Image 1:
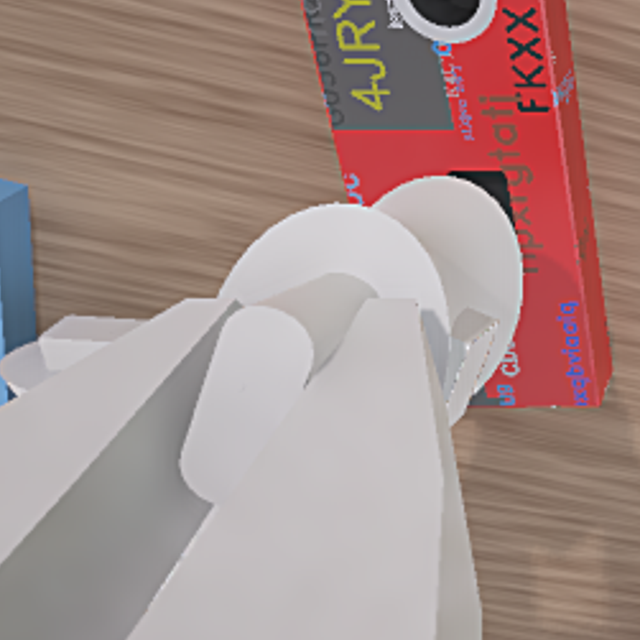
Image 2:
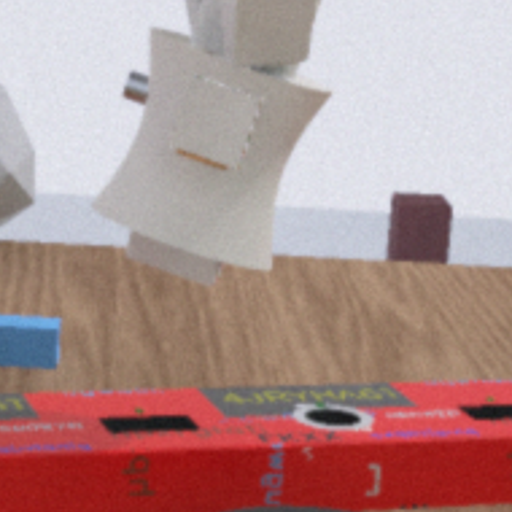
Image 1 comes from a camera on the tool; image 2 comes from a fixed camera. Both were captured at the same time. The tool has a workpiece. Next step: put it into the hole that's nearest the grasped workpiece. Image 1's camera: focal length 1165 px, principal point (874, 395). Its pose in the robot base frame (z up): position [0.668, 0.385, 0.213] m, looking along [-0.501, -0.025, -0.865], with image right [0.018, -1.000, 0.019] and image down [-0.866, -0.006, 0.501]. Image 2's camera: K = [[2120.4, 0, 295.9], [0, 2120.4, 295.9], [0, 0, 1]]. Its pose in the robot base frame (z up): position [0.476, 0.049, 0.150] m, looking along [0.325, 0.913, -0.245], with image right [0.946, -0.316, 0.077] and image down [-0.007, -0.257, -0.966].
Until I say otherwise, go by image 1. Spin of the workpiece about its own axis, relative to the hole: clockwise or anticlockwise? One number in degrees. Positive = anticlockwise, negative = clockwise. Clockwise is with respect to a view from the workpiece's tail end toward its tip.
-25
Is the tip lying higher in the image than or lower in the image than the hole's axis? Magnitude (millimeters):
Higher, 2 mm
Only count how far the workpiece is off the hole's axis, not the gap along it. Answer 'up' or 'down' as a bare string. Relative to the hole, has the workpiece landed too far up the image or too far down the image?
up
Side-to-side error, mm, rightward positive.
2 mm
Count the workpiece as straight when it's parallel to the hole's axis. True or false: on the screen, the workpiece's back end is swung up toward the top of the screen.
True
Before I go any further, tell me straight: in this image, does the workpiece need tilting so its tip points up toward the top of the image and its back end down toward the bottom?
Yes
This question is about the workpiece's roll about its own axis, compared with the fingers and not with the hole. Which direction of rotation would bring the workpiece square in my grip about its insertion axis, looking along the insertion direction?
Counterclockwise
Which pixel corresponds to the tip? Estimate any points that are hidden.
(438, 293)
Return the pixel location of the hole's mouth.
(484, 223)
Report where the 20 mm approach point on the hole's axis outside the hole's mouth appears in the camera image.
(452, 268)
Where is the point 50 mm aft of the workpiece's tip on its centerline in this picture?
(305, 373)
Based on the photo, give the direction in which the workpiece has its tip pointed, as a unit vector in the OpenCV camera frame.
[-0.06, -0.26, 0.96]
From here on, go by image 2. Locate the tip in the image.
(171, 268)
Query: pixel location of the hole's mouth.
(149, 423)
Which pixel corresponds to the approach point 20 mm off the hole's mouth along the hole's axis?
(155, 330)
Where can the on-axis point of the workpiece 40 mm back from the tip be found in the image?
(234, 79)
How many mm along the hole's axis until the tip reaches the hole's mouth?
34 mm
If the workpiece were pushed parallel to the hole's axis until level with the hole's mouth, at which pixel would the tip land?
(160, 426)
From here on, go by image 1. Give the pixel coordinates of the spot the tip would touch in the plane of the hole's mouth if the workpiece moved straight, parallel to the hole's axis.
(495, 213)
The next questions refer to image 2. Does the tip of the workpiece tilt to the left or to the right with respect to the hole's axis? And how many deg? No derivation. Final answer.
Left, 15°
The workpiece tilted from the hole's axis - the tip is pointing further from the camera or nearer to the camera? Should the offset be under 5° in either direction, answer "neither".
neither
